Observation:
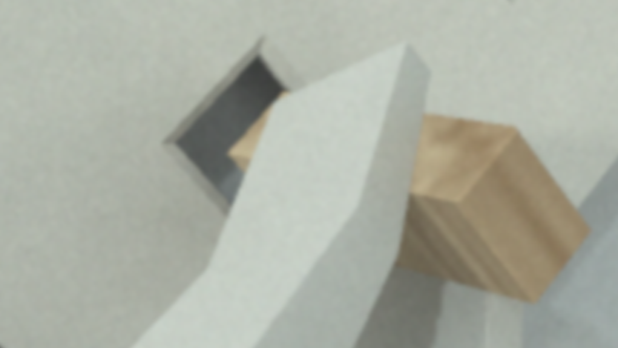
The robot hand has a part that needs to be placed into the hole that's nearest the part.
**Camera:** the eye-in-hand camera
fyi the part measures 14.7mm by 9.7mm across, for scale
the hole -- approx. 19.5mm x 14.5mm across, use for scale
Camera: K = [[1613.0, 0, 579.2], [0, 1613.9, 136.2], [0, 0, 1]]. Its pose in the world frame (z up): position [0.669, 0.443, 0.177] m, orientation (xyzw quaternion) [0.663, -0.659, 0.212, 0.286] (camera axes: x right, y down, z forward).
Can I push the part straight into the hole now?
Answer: Yes. It's lined up and straight, so push it straight in.
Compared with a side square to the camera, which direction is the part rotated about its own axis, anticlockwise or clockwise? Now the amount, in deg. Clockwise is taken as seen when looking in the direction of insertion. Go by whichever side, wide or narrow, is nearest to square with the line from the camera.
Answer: 33 degrees clockwise
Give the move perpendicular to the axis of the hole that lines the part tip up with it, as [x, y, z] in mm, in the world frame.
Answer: [0.8, 0.8, 0.0]
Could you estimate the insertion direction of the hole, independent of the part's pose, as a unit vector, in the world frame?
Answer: [0.00, 0.00, -1.00]
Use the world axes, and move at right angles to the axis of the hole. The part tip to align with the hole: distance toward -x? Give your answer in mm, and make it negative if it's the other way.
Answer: -0.8
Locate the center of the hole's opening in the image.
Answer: (273, 157)
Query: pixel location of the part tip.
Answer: (293, 166)
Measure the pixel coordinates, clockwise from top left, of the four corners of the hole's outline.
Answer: (264, 53), (360, 170), (282, 259), (179, 143)
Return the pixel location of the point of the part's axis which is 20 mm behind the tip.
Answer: (392, 188)
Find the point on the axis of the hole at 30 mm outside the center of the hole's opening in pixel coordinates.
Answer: (425, 189)
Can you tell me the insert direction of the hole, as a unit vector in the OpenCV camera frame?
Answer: [-0.66, -0.10, 0.75]
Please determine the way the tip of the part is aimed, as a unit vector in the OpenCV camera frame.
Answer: [-0.66, -0.10, 0.75]
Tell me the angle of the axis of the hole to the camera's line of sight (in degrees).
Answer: 31
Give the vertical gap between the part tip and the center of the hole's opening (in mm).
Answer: 3.1
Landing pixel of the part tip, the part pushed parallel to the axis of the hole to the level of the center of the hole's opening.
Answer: (279, 163)
